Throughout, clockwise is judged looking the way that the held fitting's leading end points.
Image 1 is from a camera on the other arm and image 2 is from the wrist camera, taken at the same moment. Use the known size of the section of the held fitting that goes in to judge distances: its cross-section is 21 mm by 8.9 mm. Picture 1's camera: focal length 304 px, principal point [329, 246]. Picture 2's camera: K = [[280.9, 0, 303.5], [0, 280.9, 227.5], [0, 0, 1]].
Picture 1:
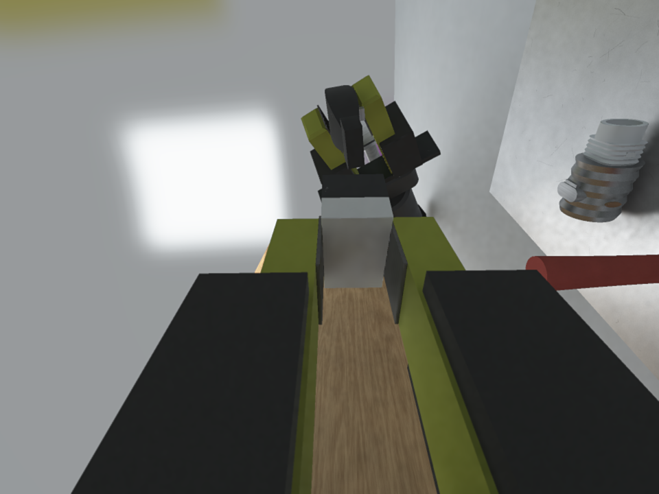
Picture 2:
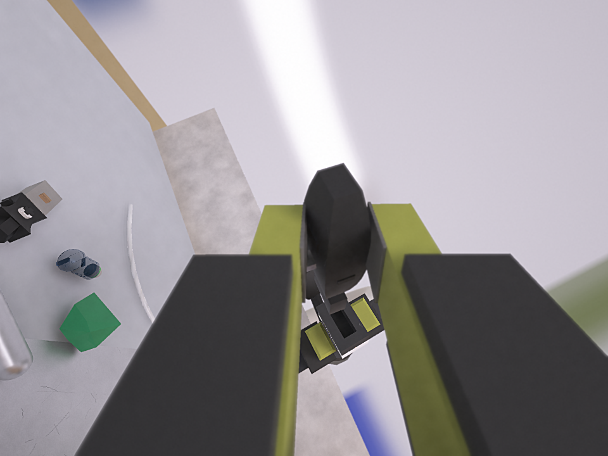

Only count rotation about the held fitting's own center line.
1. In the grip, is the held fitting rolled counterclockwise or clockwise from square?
Counterclockwise
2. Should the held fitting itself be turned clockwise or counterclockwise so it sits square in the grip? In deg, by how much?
Clockwise, 22 degrees
